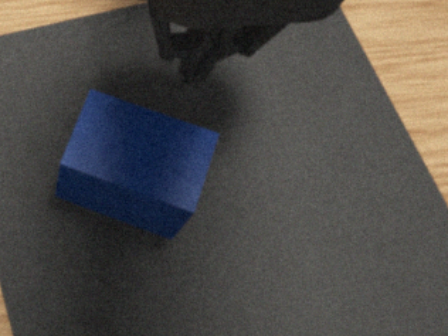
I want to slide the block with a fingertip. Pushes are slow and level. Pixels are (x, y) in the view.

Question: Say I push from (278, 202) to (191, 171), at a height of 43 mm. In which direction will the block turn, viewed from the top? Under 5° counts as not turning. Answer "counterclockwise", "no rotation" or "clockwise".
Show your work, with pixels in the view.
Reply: In the view, it goes mostly left.
The center of mass is at (132, 166). Projected to the push's height, it's at (138, 153).
The push's line passes through the center of mass.
Pushing left, through the center of mass, slides it with almost no turn.
Answer: no rotation
